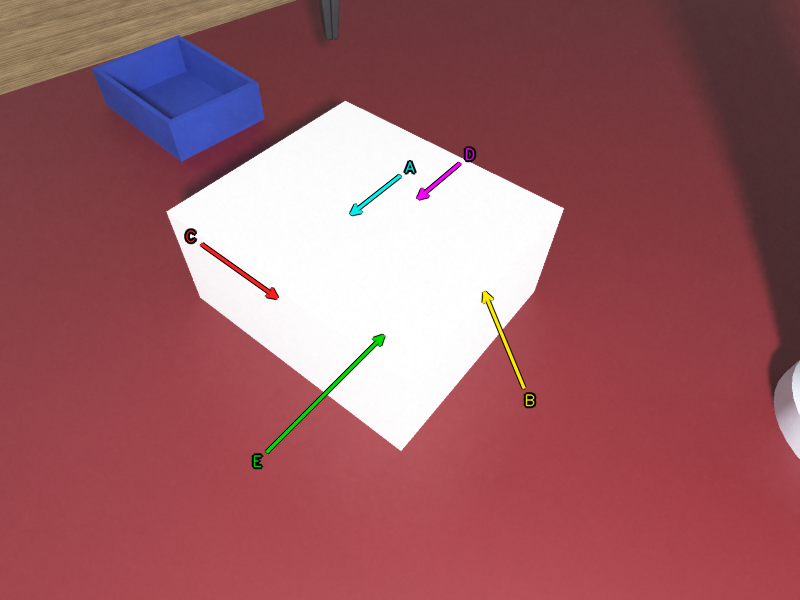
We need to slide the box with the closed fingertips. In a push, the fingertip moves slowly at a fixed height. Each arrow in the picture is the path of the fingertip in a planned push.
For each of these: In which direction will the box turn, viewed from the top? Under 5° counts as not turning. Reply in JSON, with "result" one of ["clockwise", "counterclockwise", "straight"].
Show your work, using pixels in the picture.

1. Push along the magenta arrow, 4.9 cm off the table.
Center of mass: (370, 255)
Path: (459, 163) to (418, 197)
Looking along the push, its line passes 0.1 cm left of the center of mass.
That leaves almost no lever to turn it.
Answer: {"result": "straight"}
